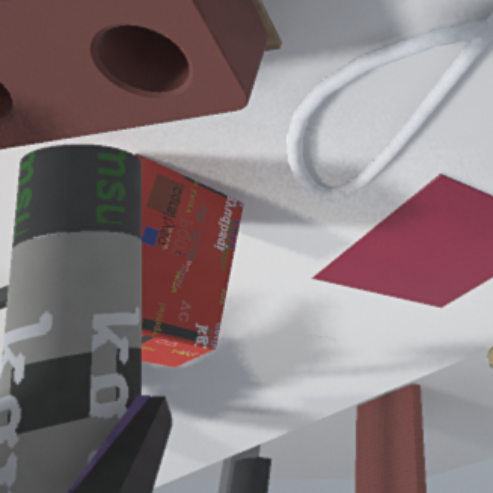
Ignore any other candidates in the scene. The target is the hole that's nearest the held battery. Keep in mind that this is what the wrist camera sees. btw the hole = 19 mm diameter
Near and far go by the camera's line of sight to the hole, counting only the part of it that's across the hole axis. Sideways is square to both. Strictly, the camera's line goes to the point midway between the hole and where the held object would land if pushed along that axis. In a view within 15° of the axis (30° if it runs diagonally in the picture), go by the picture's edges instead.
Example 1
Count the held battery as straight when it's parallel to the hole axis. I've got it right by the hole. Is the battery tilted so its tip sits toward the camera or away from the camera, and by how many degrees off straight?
Tip toward the camera, 13°
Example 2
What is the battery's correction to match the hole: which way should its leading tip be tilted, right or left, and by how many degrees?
Right, 21 degrees
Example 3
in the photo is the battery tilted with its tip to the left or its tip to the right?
left
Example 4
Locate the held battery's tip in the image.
(84, 162)
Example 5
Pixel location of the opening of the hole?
(143, 63)
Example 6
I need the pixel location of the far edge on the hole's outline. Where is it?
(128, 88)
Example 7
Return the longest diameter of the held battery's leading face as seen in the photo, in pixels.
122
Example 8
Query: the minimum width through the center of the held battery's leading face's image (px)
38
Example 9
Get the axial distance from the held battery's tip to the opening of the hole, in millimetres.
32.5
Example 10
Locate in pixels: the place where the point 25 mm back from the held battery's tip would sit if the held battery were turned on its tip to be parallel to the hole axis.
(16, 278)
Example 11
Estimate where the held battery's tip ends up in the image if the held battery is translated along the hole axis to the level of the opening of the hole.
(142, 63)
